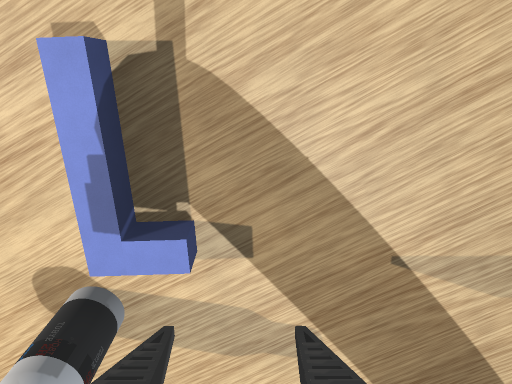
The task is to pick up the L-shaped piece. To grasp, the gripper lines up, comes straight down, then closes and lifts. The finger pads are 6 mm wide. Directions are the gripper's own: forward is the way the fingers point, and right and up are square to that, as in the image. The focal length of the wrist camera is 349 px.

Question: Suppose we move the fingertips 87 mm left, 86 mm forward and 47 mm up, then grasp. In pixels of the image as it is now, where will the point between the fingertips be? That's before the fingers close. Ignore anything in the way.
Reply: [106, 179]

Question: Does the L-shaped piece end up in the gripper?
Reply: Yes

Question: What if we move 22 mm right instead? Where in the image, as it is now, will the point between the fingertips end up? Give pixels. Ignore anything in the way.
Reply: [282, 330]

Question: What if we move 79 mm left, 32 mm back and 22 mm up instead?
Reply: [6, 345]

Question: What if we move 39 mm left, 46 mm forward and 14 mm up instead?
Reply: [170, 255]

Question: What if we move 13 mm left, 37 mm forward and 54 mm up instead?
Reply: [211, 194]
